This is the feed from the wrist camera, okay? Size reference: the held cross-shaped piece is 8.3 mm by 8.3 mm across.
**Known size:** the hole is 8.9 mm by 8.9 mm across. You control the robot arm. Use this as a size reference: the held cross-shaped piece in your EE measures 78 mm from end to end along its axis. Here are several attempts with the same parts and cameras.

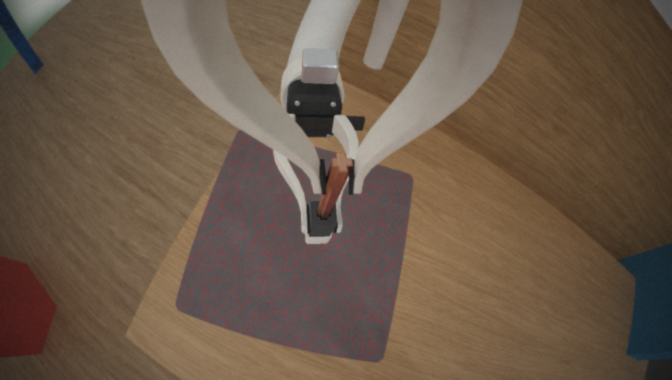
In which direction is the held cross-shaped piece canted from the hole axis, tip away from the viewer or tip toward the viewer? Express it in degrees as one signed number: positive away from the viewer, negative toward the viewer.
2
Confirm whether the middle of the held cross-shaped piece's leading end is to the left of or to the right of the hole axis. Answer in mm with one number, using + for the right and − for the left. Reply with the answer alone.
0.0
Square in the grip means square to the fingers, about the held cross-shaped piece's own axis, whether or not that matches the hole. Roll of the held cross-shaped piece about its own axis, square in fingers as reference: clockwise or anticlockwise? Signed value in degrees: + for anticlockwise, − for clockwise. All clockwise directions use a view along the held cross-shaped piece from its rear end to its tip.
5
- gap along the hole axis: 0.3 mm

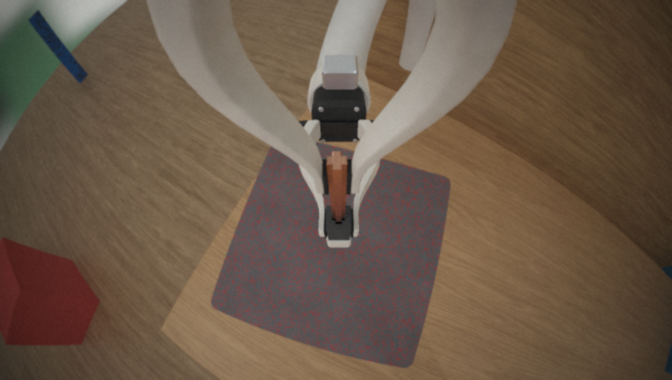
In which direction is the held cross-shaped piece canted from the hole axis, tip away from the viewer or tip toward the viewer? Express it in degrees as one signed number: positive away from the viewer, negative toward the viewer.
0
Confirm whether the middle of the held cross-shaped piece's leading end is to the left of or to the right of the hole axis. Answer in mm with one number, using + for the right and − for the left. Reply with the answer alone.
0.1
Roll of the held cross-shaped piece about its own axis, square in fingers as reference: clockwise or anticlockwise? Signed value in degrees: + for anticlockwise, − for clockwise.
0
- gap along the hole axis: 4.2 mm

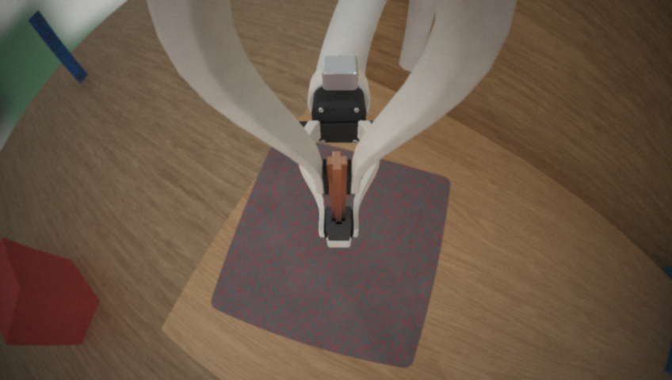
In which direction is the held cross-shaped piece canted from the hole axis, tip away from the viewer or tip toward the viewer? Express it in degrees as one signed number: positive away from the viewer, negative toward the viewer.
0
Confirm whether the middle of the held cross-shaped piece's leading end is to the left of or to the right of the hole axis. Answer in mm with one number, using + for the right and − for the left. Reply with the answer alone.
0.0
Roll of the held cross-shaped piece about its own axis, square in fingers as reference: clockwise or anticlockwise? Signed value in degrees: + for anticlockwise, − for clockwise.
0
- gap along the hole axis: 5.2 mm

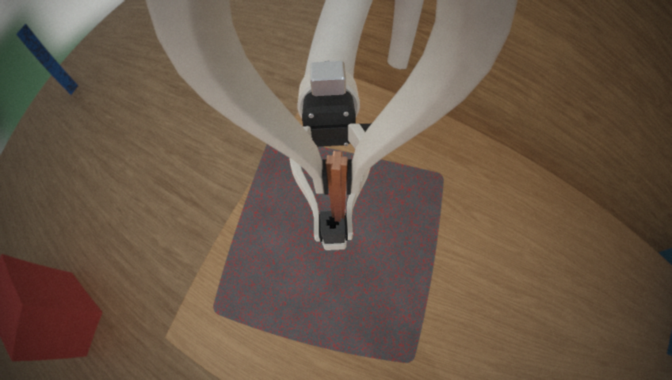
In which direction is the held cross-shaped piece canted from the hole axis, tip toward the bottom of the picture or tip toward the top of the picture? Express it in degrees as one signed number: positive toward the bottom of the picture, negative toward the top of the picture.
0
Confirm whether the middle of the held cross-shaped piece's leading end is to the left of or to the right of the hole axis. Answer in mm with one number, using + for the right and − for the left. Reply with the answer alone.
4.3
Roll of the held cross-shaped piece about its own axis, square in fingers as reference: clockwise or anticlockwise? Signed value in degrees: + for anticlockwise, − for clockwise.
-7
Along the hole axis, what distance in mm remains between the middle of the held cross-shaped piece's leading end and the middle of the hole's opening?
Can't tell exactly when looking along the axis: roughly 1 to 21 mm. A look from the side would help.
